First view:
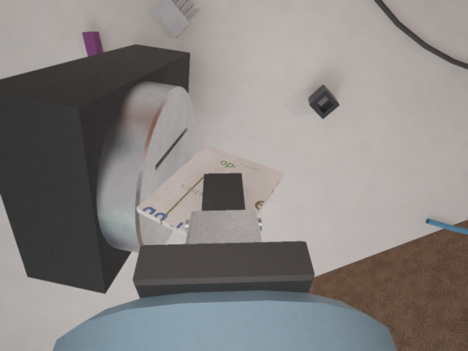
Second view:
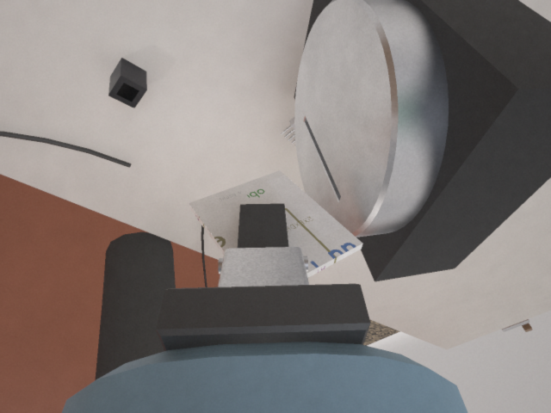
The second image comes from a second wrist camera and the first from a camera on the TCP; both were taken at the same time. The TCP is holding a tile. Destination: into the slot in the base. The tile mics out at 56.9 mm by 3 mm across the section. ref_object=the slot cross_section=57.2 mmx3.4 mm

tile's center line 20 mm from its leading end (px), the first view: (209,188)
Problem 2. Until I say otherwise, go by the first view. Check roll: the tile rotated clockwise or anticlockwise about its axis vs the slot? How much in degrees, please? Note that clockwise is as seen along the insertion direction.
11.4 degrees anticlockwise
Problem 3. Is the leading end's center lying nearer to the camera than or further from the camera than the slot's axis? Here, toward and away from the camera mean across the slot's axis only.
nearer
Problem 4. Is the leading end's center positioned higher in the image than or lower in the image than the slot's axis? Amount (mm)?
14.9 mm lower
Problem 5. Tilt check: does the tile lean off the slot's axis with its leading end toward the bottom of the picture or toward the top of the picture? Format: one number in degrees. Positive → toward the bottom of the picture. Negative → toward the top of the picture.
-10.2
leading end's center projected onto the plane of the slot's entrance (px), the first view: (154,170)
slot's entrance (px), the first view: (173,146)
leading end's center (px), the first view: (176,174)
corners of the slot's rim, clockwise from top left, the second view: (304,116), (340,196), (338,201), (303,121)
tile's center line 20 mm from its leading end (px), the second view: (278,221)
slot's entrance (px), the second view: (320,155)
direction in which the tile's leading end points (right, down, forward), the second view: [0.83, -0.34, 0.44]
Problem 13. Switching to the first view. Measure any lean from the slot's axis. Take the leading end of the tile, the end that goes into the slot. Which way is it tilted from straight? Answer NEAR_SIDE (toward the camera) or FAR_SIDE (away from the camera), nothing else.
FAR_SIDE
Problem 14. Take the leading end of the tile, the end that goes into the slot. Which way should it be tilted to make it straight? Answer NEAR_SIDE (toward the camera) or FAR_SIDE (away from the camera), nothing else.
NEAR_SIDE
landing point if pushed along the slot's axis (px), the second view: (340,202)
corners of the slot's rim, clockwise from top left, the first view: (187,126), (187,131), (155,171), (155,165)
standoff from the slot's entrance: 11.6 mm
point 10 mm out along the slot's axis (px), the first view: (189,149)
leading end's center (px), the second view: (316,205)
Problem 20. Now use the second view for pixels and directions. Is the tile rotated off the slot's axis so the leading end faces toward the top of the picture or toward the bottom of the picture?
up
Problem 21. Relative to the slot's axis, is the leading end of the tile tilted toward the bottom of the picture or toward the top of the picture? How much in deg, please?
14.1 degrees up
